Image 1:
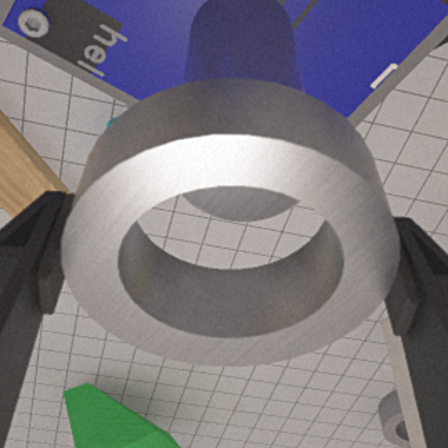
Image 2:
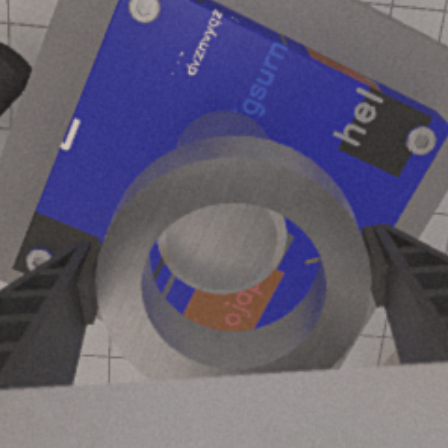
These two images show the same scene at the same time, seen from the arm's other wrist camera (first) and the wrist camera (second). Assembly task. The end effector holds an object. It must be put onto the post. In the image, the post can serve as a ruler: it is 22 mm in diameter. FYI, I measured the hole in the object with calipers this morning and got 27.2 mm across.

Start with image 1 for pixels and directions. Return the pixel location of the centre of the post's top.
[244, 176]
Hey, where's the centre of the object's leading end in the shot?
[230, 202]
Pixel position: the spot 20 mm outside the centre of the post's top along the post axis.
[247, 287]
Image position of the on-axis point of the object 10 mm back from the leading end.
[231, 259]
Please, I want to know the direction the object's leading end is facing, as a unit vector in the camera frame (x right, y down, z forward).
[-0.01, -0.55, 0.83]
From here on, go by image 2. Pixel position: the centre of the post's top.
[221, 240]
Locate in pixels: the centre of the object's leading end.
[234, 257]
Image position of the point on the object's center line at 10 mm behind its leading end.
[234, 285]
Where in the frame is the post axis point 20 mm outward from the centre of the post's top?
[220, 294]
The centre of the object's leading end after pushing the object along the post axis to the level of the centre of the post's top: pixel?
[234, 241]
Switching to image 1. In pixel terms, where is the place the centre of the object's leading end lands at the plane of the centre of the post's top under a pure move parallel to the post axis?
[231, 172]
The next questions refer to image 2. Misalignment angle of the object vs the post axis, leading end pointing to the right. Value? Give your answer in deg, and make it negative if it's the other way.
0.4
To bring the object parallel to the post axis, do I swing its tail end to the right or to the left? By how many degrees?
right, 0.4 degrees
